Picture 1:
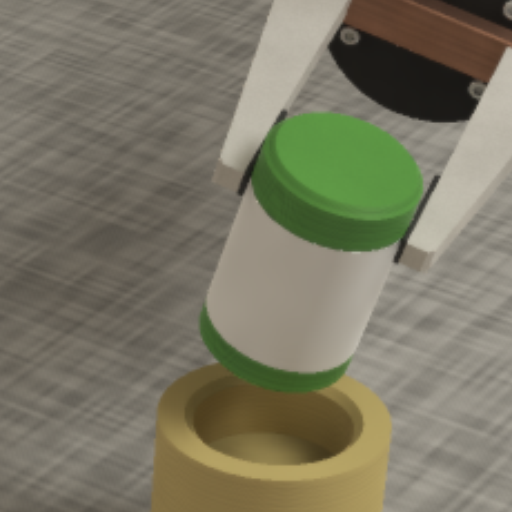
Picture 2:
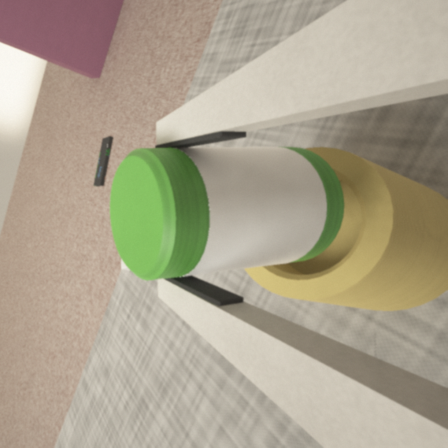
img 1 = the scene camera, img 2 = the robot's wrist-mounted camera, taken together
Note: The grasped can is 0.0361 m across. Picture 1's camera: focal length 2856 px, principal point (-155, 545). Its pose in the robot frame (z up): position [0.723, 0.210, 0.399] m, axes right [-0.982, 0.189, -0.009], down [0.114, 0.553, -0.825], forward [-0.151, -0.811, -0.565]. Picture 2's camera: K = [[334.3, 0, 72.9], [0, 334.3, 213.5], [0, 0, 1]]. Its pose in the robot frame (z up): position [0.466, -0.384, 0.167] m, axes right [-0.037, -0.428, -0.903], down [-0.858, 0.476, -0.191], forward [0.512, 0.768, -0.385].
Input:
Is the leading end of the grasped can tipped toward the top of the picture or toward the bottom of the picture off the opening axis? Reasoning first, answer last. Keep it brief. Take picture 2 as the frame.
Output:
Leading end at (289, 204)
50 mm back along its center line: (149, 213)
If it were straight, that would be at (165, 165)
The difference has a component of 51.0 px toward the bottom of the picture
At about 3.72 px/mm, that's 51.0 / 3.72 = 13.7 mm
Its tail end leans asin(13.7 / 50) = 16° that way, so its leading end points toward the top of the picture
=> up

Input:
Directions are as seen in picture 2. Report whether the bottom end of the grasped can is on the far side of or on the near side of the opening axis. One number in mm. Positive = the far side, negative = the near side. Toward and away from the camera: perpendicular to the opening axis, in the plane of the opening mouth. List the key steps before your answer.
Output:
Picture 2: leading end at (289, 204), opening at (296, 221)
Picture 1: leading end at (271, 344), opening at (273, 417)
Let g be the gap along the axis, d the offset away from picture 2's camera, and s the offset downward in picture 2
s ≈ -4.8 mm
In picture 2 it looks 3.4 mm out along the axis: 0.57 g + 0.82 d + 0.02 s = 3.4
In picture 1 it looks 16.7 mm out along the axis: 0.85 g - 0.48 d - 0.22 s = 16.7
Solving: g = 14.9 mm, d = -6.1 mm
=> -6.1

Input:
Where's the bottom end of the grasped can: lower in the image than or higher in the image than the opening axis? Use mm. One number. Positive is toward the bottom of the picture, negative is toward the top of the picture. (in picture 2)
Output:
-4.8

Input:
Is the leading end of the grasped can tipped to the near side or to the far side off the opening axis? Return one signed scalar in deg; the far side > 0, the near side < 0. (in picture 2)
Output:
-3
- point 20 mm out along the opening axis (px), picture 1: (280, 342)
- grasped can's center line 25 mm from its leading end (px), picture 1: (304, 263)
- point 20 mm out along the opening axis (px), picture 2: (257, 210)
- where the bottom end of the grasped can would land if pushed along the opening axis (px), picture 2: (318, 213)
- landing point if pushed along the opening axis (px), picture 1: (267, 400)

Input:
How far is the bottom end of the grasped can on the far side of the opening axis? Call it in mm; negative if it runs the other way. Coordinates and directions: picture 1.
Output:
7.5

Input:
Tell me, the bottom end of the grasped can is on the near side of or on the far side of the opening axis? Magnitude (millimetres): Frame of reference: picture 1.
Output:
7.5 mm to the far side
